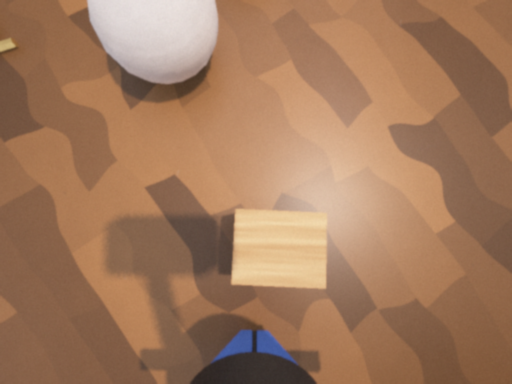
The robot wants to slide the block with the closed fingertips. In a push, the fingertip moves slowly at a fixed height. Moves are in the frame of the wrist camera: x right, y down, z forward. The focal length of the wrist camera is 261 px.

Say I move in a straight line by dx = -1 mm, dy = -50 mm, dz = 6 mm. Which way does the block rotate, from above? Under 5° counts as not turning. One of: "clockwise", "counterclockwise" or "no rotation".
clockwise

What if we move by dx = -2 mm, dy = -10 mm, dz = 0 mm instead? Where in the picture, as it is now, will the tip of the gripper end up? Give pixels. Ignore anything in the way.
[251, 322]

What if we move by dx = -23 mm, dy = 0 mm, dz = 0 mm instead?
[217, 338]
